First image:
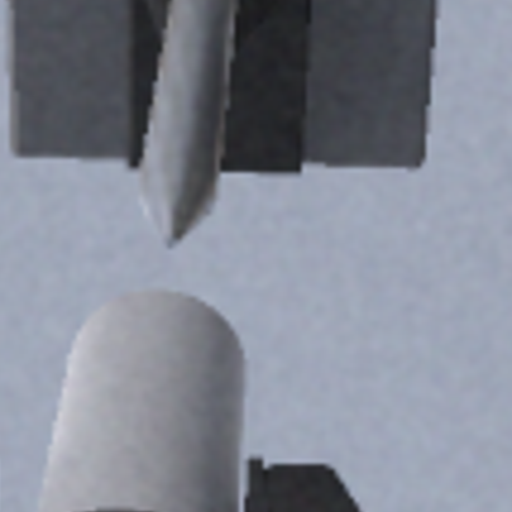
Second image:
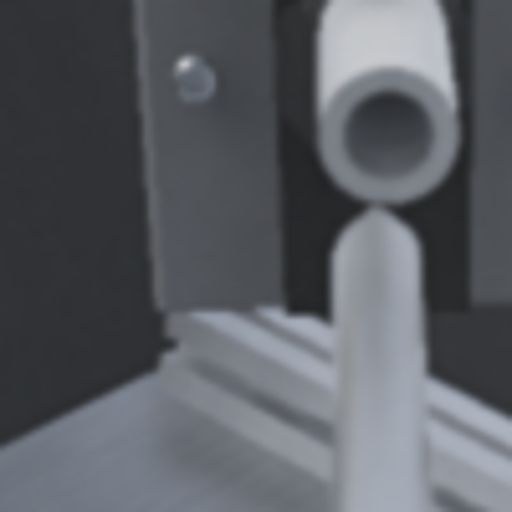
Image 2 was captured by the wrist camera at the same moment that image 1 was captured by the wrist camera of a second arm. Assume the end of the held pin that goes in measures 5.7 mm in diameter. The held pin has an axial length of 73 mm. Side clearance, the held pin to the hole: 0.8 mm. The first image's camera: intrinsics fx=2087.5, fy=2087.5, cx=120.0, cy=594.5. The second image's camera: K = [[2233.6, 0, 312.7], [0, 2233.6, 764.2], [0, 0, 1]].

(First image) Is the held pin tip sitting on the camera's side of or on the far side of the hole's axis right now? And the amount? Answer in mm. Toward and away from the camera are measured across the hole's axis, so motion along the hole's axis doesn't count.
1.2 mm to the camera's side
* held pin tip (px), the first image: [170, 242]
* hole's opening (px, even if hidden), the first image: [157, 370]
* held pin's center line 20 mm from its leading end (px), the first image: [185, 132]
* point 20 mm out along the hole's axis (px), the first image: [175, 238]
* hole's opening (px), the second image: [388, 135]
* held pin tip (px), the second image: [376, 211]
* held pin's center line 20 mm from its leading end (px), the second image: [378, 326]
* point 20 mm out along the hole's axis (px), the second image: [394, 231]
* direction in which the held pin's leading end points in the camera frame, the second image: [0.02, -0.57, 0.82]
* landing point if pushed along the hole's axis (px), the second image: [373, 134]
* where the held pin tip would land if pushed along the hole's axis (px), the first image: [155, 352]
